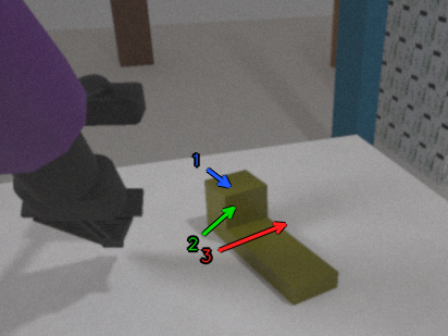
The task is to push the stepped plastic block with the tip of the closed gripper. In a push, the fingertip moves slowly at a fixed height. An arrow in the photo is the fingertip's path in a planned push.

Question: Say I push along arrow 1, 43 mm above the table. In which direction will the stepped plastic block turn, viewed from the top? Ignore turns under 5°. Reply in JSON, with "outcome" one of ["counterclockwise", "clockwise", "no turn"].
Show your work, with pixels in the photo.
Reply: The push goes from (208, 170) to (228, 185).
In the photo, it goes mostly right.
The center of mass is at (255, 229). Projected to the push's height, it's at (255, 206).
The push's line passes through the center of mass.
Pushing right, through the center of mass, slides it with almost no turn.
Answer: {"outcome": "no turn"}
